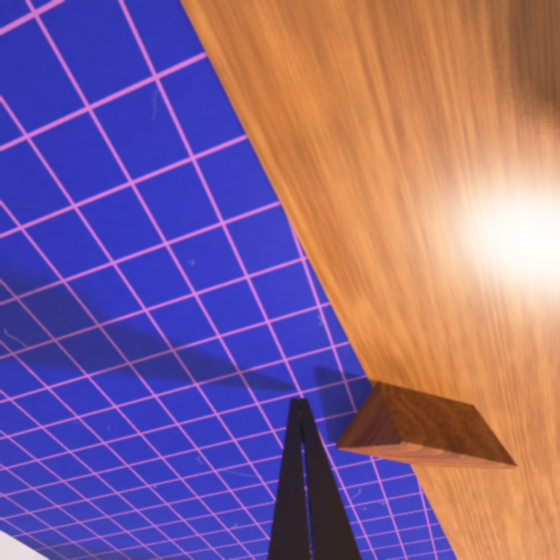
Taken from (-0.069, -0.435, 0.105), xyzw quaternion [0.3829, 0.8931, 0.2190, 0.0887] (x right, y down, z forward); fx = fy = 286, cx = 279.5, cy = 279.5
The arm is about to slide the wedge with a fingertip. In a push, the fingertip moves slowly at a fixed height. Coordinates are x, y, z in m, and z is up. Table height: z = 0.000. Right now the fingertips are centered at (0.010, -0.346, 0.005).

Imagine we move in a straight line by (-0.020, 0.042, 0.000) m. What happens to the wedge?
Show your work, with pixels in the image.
The push goes from (298, 400) to (382, 418).
In the image, it goes mostly right.
The center of mass is at (417, 435). Projected to the push's height, it's at (412, 425).
The push's line passes through the center of mass.
Pushing right, through the center of mass, slides it with almost no turn.
Answer: It slides along with almost no turn.
